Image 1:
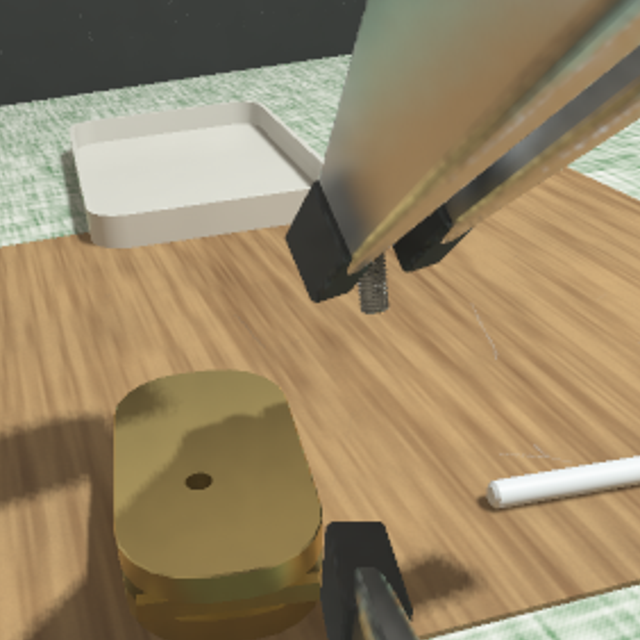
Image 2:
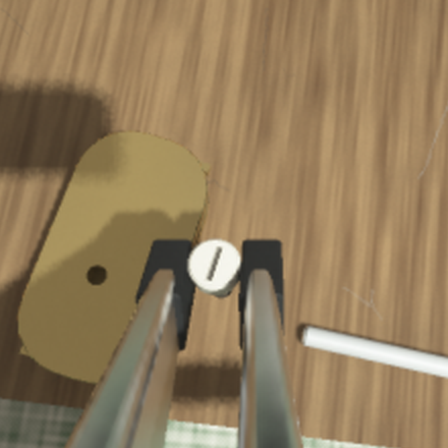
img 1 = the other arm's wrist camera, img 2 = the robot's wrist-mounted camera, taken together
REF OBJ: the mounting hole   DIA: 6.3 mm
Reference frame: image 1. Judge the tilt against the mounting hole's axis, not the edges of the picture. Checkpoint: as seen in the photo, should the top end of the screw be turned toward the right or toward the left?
right

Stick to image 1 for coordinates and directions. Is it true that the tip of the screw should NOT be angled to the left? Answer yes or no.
no

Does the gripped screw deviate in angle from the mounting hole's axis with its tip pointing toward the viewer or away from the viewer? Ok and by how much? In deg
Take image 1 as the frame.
Toward, 4°

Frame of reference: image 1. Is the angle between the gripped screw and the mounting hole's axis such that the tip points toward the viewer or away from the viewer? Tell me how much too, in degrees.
Toward, 4°

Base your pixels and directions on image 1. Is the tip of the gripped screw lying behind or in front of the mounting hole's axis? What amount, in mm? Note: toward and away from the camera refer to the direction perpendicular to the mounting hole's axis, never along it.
Behind, 9.6 mm

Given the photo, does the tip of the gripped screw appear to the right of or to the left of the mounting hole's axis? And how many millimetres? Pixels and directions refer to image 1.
Right, 38.5 mm

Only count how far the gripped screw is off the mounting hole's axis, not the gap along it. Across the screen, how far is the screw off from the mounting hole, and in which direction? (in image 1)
38.5 mm to the right
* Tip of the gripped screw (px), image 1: [374, 309]
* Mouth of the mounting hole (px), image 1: [198, 481]
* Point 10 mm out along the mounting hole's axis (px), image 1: [194, 444]
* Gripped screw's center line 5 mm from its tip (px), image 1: [372, 285]
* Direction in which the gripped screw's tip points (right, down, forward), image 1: [0.19, 0.84, 0.51]
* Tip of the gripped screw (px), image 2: [221, 287]
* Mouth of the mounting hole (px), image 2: [96, 275]
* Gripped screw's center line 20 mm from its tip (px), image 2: [215, 267]
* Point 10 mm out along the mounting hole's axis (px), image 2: [89, 270]
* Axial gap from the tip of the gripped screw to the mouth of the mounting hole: 35.2 mm
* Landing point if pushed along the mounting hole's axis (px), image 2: [221, 300]
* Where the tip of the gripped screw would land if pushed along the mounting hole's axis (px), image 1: [369, 450]
